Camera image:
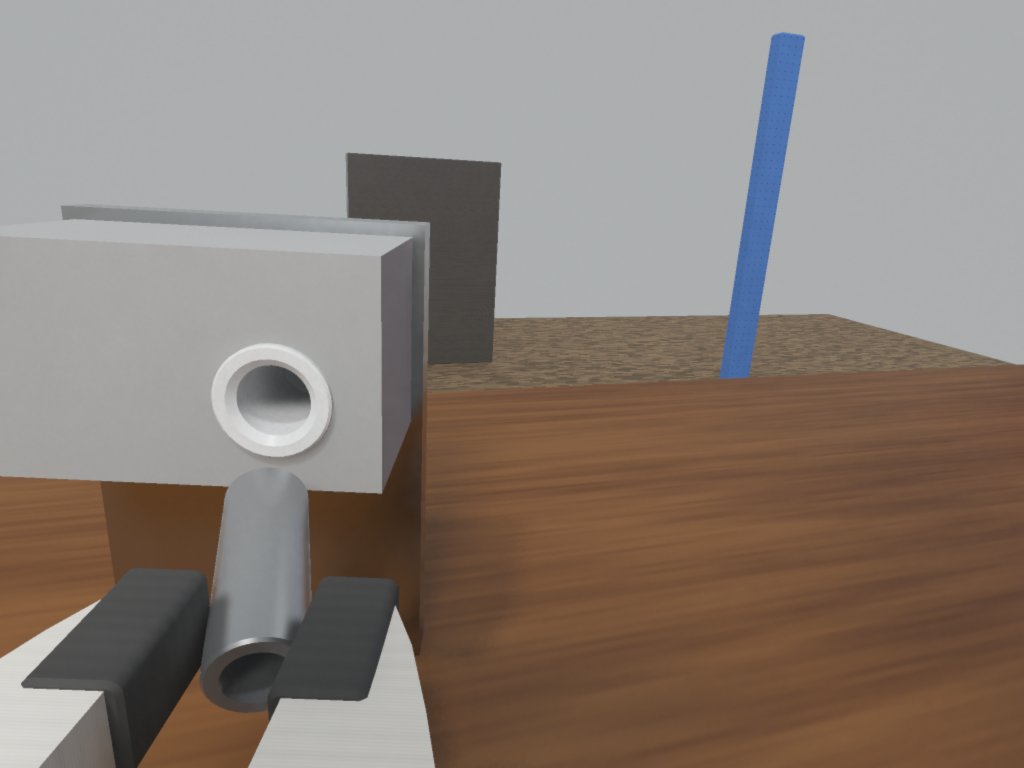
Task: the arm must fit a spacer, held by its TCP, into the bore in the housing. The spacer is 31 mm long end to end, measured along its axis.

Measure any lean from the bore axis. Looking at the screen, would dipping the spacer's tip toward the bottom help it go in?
Yes
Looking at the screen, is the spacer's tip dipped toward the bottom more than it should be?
No
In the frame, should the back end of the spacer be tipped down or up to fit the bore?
up
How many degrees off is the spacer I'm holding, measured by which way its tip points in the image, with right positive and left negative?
-16°
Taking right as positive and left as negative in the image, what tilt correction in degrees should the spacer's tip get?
16°
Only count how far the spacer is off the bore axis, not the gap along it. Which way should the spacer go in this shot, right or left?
It should go left.
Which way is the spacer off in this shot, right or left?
It's off to the right.
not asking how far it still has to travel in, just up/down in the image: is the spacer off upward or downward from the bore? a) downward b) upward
a
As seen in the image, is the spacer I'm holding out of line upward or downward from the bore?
downward
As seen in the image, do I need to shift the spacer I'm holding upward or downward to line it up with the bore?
upward
